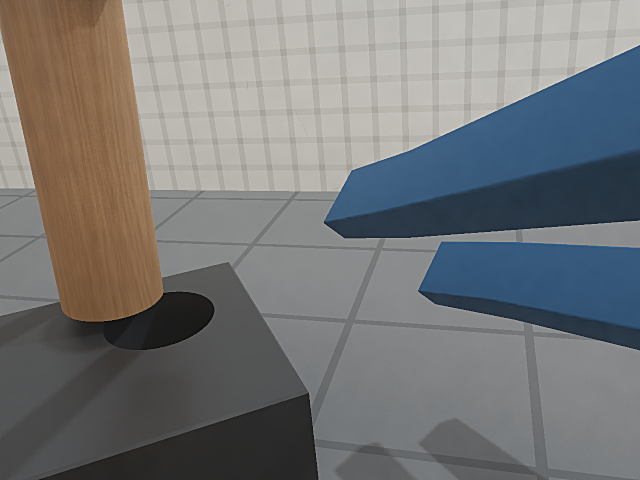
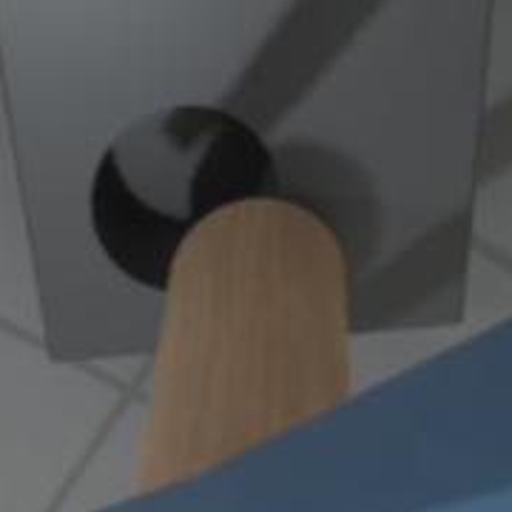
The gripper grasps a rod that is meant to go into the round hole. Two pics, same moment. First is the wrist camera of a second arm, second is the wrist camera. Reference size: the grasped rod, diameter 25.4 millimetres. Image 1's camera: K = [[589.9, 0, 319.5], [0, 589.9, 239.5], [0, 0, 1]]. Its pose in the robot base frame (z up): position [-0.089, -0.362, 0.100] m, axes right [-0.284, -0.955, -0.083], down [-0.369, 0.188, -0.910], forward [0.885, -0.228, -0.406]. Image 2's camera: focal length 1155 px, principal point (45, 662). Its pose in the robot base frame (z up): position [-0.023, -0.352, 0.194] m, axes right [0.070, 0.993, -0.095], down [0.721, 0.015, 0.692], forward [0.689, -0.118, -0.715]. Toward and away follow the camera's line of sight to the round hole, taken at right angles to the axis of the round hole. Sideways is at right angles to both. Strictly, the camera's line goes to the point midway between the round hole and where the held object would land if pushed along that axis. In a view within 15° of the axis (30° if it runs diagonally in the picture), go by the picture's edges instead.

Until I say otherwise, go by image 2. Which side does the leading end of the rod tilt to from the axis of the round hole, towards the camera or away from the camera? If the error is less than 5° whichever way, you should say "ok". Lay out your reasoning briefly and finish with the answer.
If it were straight, the rod would be seen about 26° from end-on
It's seen about 26° from end-on
Its rear end leans 26 - 26 = 0°
So: ok

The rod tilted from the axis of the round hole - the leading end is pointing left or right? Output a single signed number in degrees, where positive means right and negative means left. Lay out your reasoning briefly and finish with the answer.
Leading end at (256, 283)
30 mm back along its center line: (249, 390)
If it were straight, that would be at (264, 388)
The difference has a component of 14.5 px left
At about 7.79 px/mm, that's 14.5 / 7.79 = 1.9 mm
Its rear end leans asin(1.9 / 30) = 4° that way, so its leading end points right
So: +4

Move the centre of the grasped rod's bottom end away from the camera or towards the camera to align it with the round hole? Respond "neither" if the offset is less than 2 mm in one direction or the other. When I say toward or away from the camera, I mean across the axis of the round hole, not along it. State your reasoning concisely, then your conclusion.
Image 2: leading end at (256, 283), round hole at (184, 204)
Image 1: leading end at (113, 296), round hole at (159, 318)
Let g be the gap along the axis, d the offset away from image 2's camera, and s the offset to the right in image 2
s ≈ 10.1 mm
In image 2 it looks 11.2 mm out along the axis: 0.38 g + 0.92 d - 0.07 s = 11.2
In image 1 it looks 8.3 mm out along the axis: 0.88 g + 0.48 d = 8.3
Solving: g = 3.1 mm, d = 11.7 mm
So: towards
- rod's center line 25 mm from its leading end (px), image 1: (97, 206)
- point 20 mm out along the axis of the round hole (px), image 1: (143, 246)
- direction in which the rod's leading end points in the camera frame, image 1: [0.03, 0.92, 0.38]
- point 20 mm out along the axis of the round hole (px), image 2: (182, 265)
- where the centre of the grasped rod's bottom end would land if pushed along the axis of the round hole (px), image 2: (255, 274)
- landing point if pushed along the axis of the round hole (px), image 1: (116, 307)
